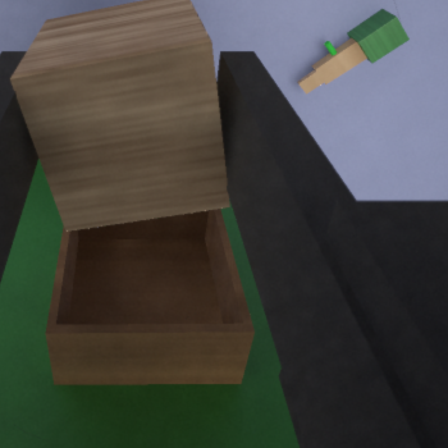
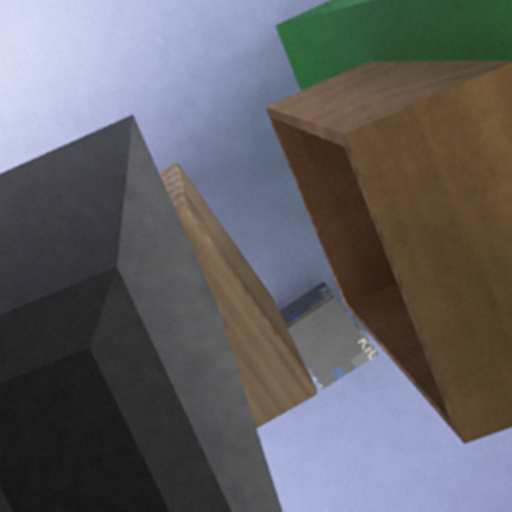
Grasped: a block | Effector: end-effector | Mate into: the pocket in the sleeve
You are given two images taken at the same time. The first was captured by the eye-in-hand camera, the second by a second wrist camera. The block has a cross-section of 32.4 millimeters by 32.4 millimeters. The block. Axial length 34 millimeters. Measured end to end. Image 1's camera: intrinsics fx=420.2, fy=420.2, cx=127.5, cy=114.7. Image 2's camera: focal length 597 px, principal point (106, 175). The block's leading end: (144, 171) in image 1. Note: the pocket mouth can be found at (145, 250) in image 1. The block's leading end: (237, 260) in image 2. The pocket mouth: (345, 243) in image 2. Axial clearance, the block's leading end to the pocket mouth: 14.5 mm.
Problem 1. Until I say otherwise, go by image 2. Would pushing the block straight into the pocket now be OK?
No. Swing the block's rear end 9.8° up in the image and 6.3° toward the camera, pivoting on its leading end. Shift the block 3.6 mm down in the image and 9.5 mm toward the camera. Then push it straight in.

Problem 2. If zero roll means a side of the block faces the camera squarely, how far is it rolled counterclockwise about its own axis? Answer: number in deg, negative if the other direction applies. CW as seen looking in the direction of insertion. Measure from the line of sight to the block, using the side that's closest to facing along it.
-20.9

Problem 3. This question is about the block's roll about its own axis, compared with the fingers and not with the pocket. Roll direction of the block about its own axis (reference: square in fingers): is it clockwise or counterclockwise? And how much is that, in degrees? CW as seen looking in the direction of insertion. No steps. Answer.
0.2° clockwise
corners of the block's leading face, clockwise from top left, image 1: (82, 144), (203, 123), (230, 208), (66, 232)
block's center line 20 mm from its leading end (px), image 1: (126, 93)
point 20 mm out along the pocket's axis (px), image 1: (147, 181)
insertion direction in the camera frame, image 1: [0.00, 0.86, 0.51]
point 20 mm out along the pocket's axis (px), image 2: (213, 296)
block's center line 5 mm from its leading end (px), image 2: (211, 276)
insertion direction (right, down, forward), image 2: [0.91, -0.40, -0.12]
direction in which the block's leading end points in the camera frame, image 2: [0.81, -0.56, -0.18]
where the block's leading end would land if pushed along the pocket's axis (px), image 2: (323, 225)
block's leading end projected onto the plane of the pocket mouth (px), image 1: (143, 217)
